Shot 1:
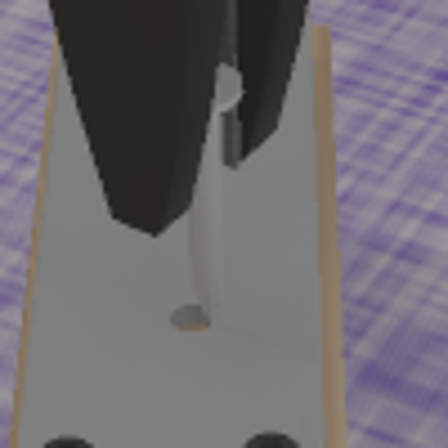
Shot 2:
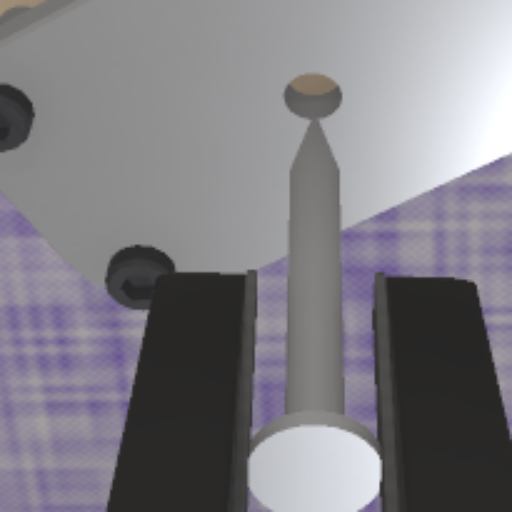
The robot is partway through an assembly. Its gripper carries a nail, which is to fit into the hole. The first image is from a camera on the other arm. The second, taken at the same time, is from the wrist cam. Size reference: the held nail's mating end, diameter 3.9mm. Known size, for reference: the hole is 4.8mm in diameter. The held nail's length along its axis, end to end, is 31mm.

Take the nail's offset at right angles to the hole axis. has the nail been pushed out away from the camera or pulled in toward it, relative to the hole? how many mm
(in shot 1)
pulled in toward the camera, 1 mm
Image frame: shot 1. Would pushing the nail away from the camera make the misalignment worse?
No
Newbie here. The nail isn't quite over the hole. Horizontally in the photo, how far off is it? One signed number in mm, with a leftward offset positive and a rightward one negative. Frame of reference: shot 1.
-2 mm
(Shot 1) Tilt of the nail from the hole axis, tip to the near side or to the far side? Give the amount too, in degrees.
1 degree to the near side
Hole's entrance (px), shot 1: (192, 318)
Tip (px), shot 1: (210, 323)
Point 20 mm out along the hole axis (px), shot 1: (183, 170)
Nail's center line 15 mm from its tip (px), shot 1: (205, 212)
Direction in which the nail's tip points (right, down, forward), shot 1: [0.00, 0.74, 0.67]
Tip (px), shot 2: (314, 119)
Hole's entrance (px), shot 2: (312, 96)
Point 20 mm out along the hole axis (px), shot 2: (307, 299)
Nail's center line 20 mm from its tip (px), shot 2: (314, 324)
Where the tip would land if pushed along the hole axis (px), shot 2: (314, 118)
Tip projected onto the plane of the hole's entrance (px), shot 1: (210, 324)
